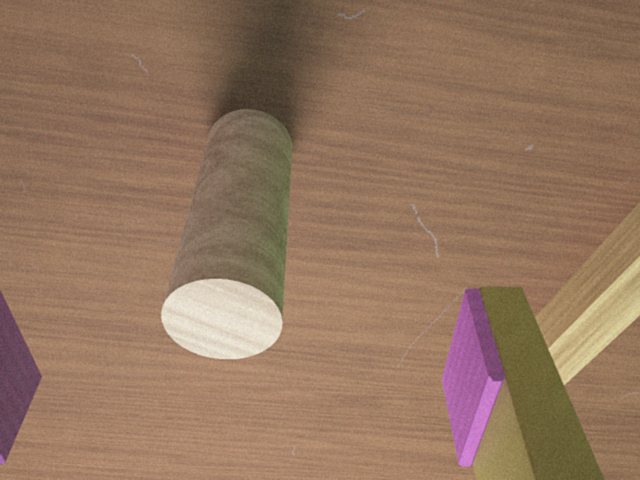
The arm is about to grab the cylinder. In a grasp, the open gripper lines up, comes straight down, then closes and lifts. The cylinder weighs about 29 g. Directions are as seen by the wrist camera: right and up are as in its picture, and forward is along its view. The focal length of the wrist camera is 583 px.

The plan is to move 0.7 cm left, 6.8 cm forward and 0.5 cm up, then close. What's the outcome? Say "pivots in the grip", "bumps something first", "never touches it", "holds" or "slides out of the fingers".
holds

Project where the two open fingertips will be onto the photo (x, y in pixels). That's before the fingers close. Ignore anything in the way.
(127, 274) and (370, 276)
